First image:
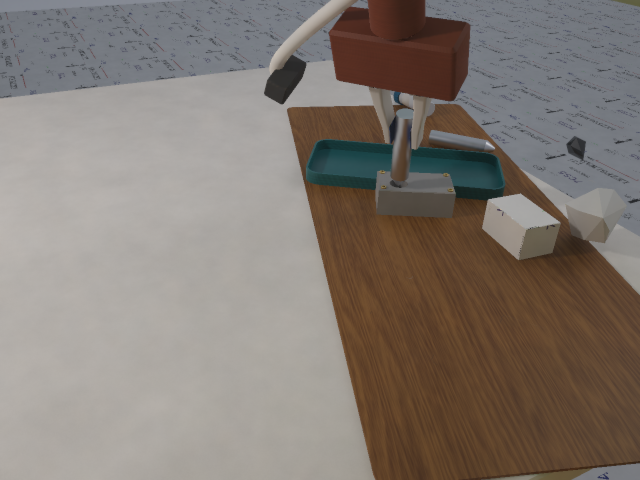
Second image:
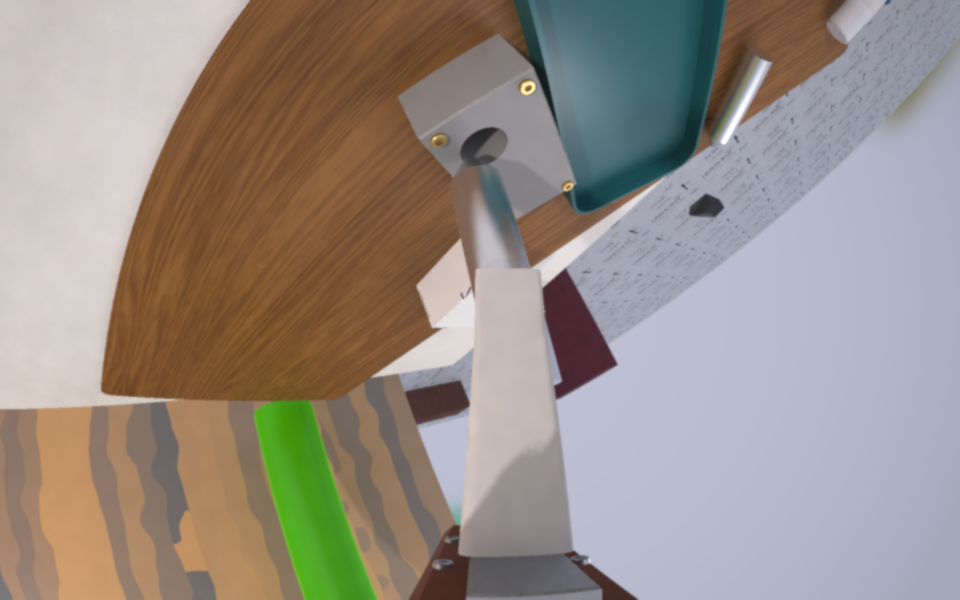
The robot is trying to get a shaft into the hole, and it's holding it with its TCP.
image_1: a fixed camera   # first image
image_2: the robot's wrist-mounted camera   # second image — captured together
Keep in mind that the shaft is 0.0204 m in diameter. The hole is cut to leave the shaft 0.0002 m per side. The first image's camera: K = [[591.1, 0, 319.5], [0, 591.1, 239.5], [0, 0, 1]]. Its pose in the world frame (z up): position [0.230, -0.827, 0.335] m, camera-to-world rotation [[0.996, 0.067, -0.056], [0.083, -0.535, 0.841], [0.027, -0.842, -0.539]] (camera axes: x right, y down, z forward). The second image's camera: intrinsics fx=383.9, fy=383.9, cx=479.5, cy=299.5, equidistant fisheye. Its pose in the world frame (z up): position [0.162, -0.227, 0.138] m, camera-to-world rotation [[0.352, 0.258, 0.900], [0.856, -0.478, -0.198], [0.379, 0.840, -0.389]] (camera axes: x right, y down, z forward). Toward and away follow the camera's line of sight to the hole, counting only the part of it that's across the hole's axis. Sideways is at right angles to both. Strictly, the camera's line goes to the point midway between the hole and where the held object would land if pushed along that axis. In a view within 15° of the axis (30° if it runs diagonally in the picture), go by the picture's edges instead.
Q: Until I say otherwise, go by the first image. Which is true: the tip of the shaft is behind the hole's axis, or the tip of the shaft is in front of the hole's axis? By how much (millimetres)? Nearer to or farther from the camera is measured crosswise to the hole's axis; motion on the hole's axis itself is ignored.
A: in front, 7.6 mm
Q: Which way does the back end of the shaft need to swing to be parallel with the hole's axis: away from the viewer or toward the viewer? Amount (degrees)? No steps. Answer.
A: away, 11°
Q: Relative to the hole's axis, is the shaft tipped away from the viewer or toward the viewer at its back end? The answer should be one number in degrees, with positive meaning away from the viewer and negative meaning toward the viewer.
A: -11
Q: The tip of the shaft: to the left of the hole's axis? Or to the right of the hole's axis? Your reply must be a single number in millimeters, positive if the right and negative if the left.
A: -0.2
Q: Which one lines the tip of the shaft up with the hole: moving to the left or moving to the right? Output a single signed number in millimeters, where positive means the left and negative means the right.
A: -0.2
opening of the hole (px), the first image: (398, 183)
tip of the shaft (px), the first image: (398, 184)
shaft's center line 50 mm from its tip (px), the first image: (402, 146)
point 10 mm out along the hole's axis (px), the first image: (399, 175)
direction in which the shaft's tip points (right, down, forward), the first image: [0.00, 0.73, 0.69]
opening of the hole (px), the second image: (484, 147)
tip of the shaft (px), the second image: (469, 160)
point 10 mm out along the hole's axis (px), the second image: (494, 163)
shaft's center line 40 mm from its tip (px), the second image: (492, 245)
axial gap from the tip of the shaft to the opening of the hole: 2.7 mm
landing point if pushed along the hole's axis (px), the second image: (467, 155)
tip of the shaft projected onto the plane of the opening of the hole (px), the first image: (398, 186)
